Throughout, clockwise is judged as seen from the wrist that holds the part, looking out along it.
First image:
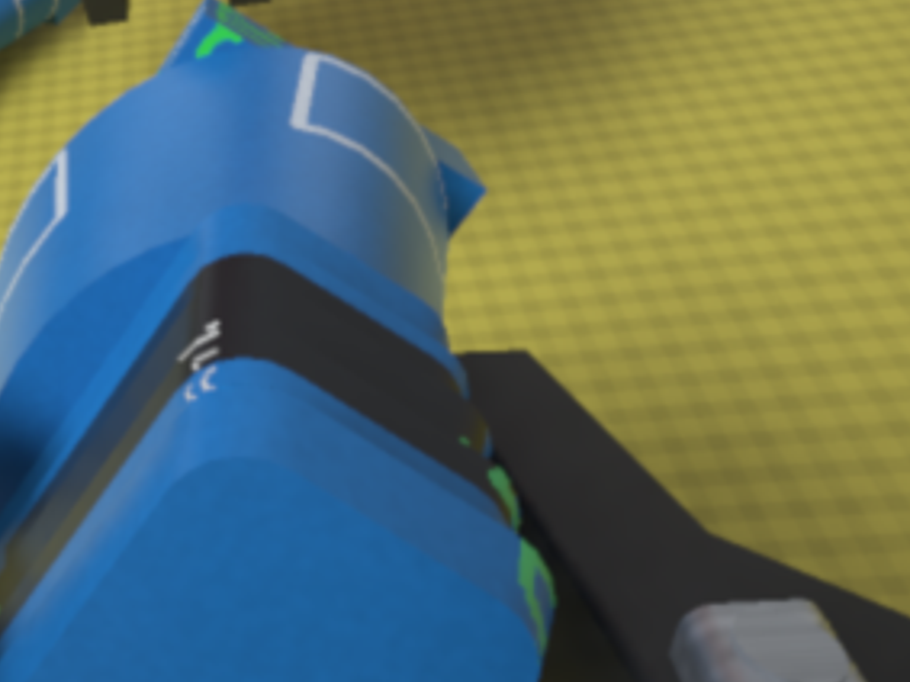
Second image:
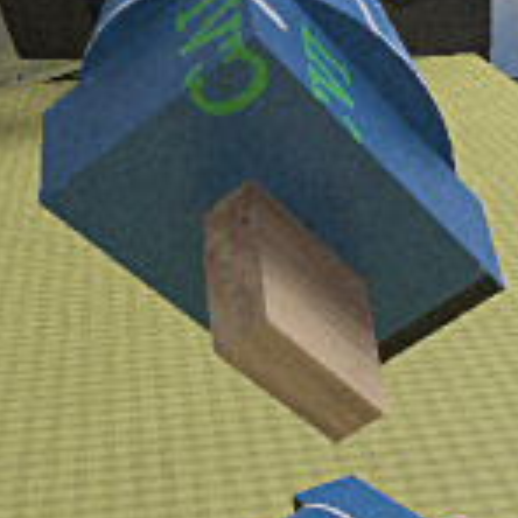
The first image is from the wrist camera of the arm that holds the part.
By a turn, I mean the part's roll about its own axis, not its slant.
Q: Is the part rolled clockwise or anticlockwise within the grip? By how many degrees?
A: Clockwise, 31°
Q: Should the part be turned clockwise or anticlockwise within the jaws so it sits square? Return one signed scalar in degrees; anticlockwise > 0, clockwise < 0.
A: 31
